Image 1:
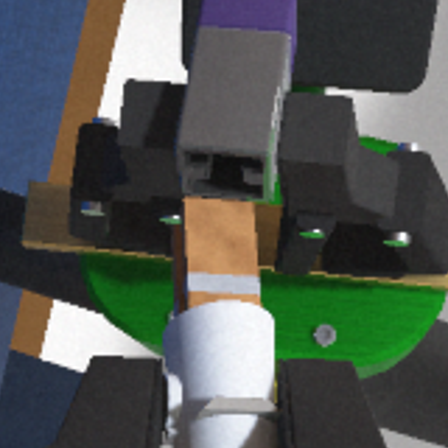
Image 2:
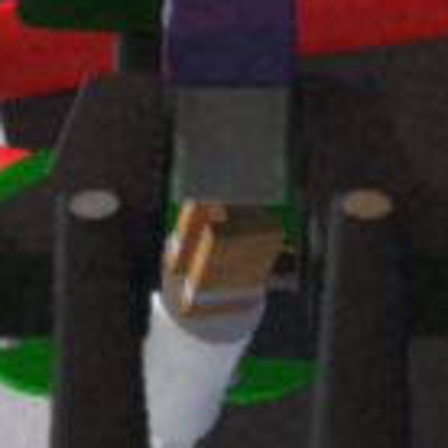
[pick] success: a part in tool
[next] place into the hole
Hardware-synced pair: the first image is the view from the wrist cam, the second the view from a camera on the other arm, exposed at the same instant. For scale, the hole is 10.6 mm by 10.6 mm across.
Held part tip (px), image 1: [210, 218]
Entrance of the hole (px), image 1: [224, 175]
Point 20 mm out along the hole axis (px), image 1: [203, 299]
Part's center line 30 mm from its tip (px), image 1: [222, 404]
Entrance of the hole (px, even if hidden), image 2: [230, 164]
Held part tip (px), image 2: [238, 204]
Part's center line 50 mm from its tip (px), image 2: [172, 385]
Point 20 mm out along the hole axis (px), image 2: [230, 262]
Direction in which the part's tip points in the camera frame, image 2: [0.21, -0.62, -0.76]
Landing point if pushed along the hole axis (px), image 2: [239, 170]
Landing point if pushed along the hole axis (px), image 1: [217, 178]
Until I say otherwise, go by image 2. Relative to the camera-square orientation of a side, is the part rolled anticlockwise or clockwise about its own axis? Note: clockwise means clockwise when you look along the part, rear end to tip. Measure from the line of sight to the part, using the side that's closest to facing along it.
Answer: Clockwise
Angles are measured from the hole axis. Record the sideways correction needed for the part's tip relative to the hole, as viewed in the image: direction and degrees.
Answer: Left, 12°
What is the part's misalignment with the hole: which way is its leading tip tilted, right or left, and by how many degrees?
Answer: Right, 12 degrees
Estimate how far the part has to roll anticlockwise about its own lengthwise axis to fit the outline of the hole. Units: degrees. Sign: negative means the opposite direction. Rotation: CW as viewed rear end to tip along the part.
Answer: 16
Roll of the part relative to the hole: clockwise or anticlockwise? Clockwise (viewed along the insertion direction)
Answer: Clockwise
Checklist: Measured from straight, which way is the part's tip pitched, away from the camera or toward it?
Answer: The tip is pitched 4° toward the camera.
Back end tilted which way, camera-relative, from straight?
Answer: Away from the camera.
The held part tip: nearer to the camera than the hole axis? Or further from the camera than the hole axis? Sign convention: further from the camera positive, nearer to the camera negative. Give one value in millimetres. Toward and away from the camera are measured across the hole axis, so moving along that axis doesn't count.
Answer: -1
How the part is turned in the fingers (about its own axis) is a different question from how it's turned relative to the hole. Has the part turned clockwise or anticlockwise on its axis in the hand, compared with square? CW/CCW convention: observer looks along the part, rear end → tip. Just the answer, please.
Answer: Clockwise
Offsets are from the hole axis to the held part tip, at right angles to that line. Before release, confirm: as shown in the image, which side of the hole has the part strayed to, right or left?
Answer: Right
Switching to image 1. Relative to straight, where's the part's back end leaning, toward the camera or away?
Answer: It's leaning toward the camera.
